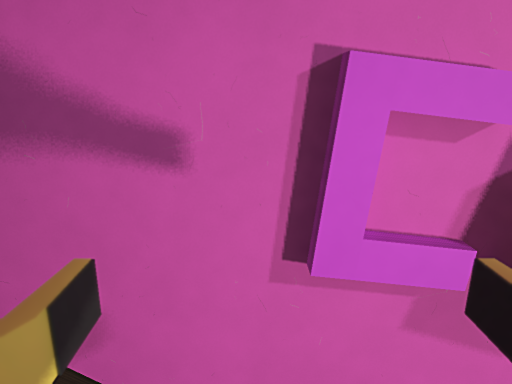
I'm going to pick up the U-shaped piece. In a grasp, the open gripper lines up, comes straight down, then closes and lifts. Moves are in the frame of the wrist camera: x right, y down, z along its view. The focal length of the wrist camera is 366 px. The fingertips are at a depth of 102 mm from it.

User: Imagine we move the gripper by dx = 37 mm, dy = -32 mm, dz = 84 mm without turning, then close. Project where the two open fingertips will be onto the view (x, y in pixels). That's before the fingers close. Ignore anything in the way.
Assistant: [243, 180] and [445, 180]

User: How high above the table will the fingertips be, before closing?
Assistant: 3 mm

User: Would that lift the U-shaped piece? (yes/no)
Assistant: yes
